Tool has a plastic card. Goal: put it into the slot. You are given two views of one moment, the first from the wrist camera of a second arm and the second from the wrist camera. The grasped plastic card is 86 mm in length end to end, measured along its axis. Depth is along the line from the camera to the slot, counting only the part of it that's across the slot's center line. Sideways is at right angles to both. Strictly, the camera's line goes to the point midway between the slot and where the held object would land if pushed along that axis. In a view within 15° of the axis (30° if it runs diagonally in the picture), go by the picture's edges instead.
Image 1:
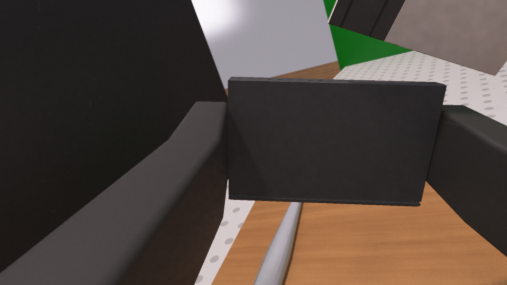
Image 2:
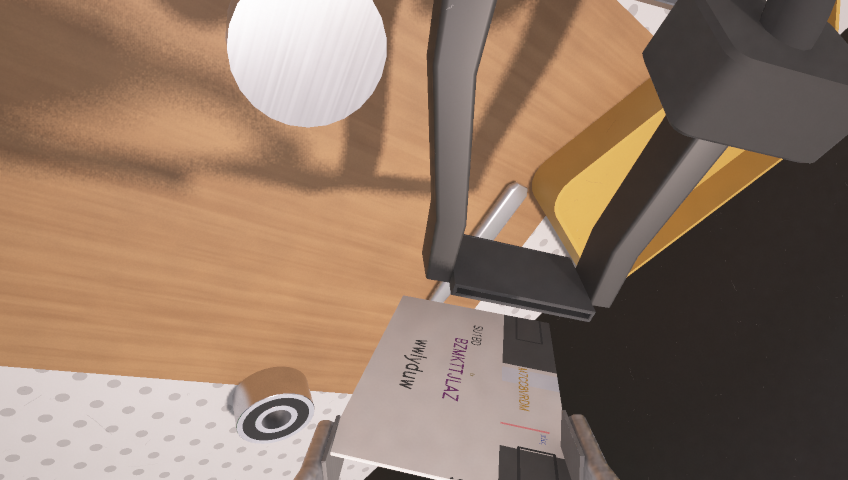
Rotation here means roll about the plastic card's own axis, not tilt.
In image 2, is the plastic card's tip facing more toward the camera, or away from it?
Away

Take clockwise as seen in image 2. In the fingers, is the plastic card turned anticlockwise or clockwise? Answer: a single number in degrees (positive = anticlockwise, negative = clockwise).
-10.2

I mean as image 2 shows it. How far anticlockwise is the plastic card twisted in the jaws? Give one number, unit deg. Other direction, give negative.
-10.2

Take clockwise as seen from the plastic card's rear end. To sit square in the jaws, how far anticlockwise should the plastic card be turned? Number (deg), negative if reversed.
10.2
